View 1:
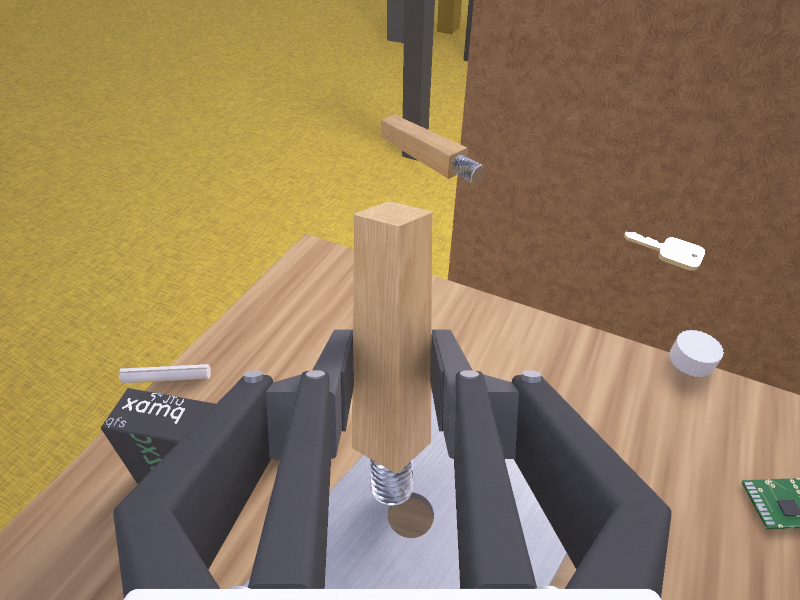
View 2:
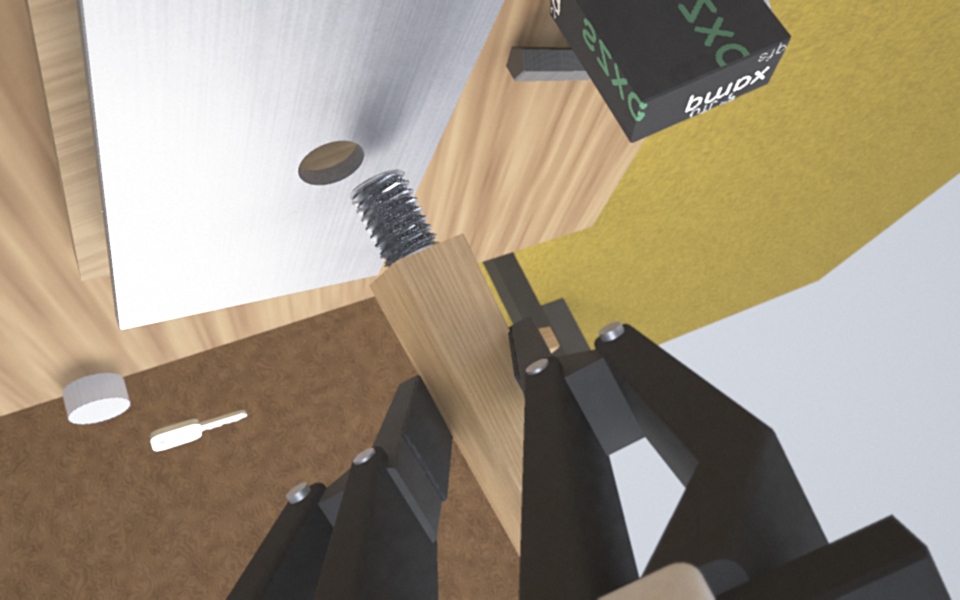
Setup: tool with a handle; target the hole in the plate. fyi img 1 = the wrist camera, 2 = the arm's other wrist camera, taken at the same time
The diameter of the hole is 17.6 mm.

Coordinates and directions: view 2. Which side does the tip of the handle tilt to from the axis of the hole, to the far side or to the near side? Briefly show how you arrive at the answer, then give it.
If it were straight, the handle would be seen about 59° from end-on
It's seen about 76° from end-on
Its rear end leans 76 - 59 = 17° to the far side, so its tip points to the near side
=> Near side

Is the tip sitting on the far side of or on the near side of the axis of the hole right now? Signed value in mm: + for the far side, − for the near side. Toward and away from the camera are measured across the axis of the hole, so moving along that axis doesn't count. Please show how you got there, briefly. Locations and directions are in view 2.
View 2: tip at (375, 183), hole at (331, 163)
View 1: tip at (391, 490), hole at (410, 514)
Let g be the gap along the axis, d the offset away from view 2's camera, and s the offset to the right in view 2
s ≈ 8.2 mm
In view 2 it looks 8.6 mm out along the axis: 0.83 g + 0.56 d - 0.02 s = 8.6
In view 1 it looks 8.0 mm out along the axis: 0.42 g + 0.9 d + 0.12 s = 8.0
Solving: g = 7.7 mm, d = 4.2 mm
=> 4.2

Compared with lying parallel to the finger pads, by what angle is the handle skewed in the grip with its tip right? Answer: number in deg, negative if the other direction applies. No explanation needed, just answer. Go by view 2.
0

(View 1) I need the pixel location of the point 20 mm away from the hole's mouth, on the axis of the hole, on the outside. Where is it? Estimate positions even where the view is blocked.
(411, 488)

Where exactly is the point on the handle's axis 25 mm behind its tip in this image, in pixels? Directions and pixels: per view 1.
(391, 437)

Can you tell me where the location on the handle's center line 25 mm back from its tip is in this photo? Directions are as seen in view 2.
(420, 269)

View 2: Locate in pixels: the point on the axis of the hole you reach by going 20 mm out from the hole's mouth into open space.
(359, 228)

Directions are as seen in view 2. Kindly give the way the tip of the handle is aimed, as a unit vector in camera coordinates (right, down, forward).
[-0.46, -0.89, 0.04]

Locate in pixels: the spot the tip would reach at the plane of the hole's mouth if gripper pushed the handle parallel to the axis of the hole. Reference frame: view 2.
(365, 159)

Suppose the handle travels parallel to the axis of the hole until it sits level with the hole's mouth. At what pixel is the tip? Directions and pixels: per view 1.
(391, 499)

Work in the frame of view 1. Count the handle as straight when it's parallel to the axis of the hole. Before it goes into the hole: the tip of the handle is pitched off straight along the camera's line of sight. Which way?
Toward the lens

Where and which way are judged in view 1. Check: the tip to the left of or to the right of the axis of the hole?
Left
